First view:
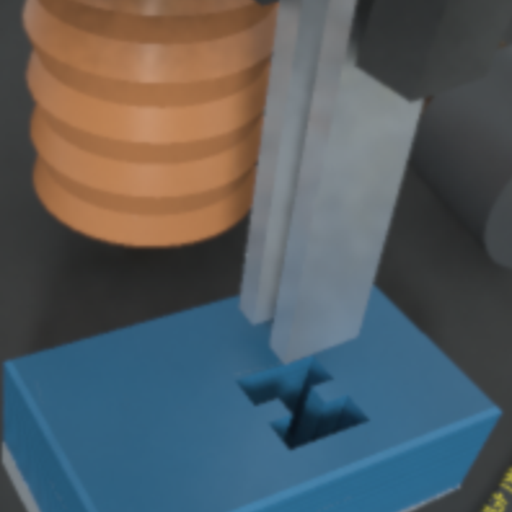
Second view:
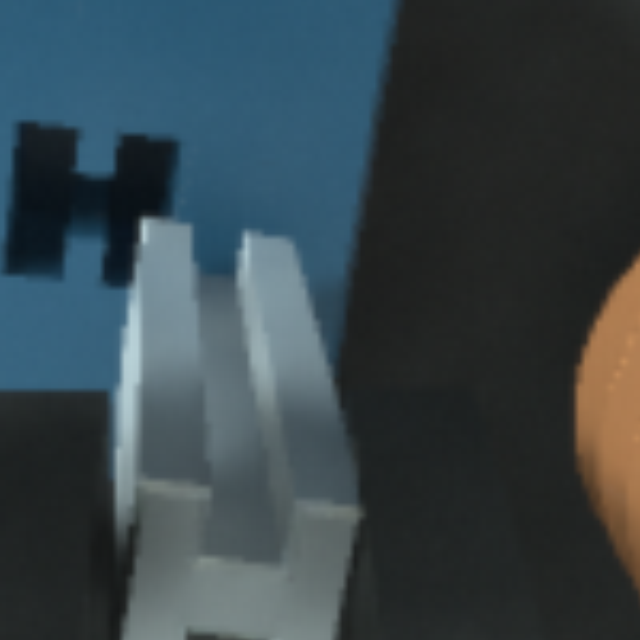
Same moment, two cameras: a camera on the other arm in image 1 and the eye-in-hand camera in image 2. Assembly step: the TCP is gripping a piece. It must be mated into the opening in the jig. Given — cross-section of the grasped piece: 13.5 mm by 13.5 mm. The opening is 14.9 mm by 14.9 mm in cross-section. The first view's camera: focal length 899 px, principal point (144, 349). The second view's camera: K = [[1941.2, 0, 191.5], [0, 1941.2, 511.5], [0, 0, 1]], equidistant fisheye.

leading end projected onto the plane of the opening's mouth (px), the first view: (291, 341)
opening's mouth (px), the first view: (301, 400)
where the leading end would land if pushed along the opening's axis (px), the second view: (204, 283)

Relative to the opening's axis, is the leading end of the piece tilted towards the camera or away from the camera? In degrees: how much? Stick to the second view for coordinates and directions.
away, 6°
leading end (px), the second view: (205, 298)
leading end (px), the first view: (297, 324)
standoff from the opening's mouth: 3.8 mm

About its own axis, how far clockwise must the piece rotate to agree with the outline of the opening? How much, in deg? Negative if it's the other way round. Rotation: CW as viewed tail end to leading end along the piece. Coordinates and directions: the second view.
-1

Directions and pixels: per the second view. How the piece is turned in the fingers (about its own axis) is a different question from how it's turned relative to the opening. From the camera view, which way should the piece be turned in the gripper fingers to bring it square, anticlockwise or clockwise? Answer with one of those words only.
anticlockwise

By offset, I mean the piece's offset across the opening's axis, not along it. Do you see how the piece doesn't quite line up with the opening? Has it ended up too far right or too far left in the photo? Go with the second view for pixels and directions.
It's ended up too far right.

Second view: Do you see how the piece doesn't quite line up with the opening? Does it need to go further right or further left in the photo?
It needs to go further left.
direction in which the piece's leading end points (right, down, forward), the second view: [-0.02, -0.37, 0.93]
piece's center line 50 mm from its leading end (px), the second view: (224, 497)
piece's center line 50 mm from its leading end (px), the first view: (356, 28)

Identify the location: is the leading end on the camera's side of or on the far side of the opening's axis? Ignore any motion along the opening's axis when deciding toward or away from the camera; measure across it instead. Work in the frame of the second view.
far side
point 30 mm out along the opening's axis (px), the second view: (75, 332)
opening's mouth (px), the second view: (90, 207)

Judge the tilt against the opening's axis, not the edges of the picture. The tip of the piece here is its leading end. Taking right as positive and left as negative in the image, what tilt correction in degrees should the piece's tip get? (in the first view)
-4°

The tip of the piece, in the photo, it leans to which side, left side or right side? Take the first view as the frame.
right
